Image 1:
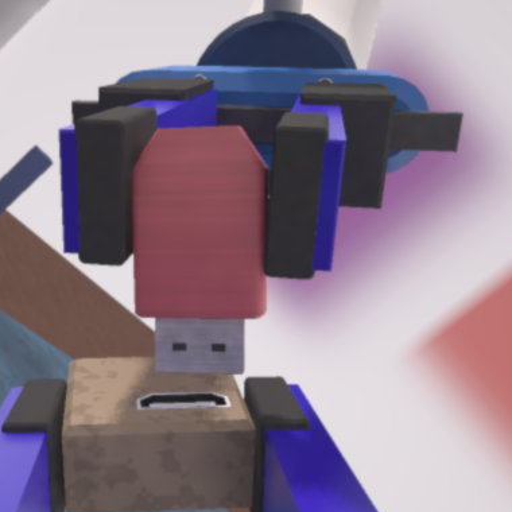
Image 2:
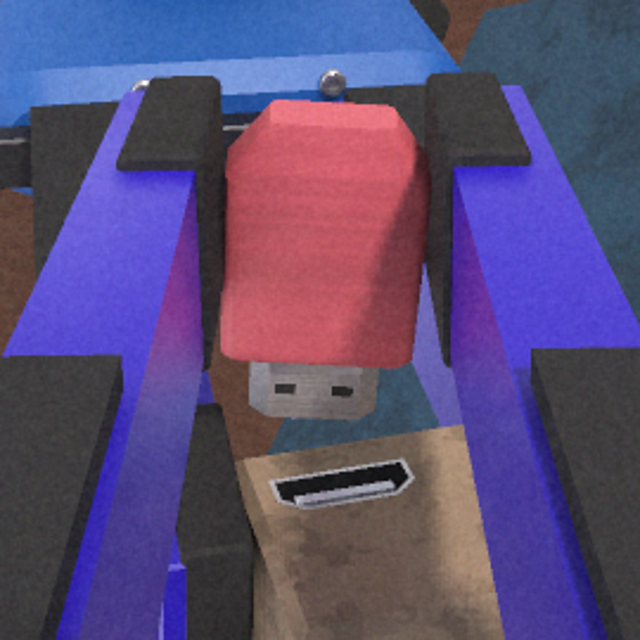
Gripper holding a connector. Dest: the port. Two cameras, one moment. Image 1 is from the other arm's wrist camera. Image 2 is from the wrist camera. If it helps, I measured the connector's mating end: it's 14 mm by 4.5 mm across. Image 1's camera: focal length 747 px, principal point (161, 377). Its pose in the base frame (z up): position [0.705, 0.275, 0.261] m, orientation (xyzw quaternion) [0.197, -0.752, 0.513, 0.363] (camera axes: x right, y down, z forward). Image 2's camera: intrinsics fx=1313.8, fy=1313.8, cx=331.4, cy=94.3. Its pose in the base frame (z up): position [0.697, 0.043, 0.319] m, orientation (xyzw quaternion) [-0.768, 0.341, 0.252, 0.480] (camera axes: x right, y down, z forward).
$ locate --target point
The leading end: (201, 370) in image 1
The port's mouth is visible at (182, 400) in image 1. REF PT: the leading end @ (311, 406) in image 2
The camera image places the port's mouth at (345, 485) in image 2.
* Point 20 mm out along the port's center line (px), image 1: (184, 287)
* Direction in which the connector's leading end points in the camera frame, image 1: [0.02, 0.98, 0.22]
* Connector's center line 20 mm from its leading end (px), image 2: (322, 258)
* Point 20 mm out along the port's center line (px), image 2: (347, 322)
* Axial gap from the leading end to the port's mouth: 7.5 mm
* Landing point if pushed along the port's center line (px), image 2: (311, 464)
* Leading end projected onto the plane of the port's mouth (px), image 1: (200, 412)

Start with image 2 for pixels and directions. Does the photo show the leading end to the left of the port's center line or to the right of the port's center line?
Left

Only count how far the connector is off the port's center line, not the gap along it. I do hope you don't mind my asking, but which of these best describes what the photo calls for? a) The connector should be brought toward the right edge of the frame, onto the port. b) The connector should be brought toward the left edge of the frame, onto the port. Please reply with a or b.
a

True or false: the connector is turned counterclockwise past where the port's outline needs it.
False

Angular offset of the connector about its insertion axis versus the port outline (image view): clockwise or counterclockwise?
clockwise

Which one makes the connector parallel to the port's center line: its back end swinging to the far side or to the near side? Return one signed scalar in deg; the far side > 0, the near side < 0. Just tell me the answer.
10

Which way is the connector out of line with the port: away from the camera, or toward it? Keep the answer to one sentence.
It is out of line away from the camera.

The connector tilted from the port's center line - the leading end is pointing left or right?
Left

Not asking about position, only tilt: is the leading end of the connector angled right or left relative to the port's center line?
Left
